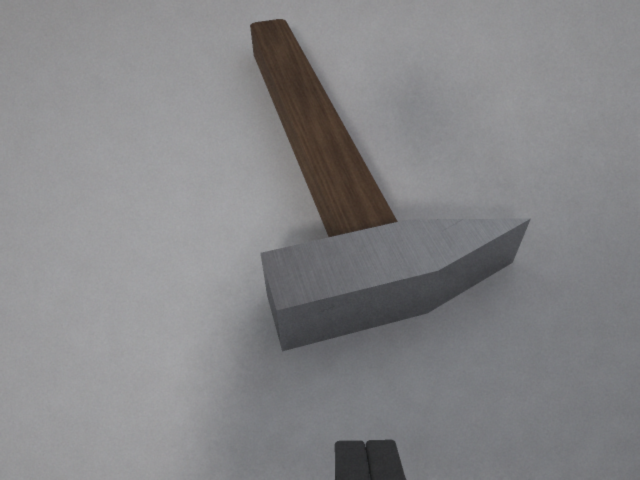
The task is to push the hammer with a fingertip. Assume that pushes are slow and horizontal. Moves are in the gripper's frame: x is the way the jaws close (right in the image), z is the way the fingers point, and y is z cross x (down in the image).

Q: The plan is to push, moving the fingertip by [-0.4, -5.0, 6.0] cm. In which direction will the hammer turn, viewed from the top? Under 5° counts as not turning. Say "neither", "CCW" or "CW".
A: CW
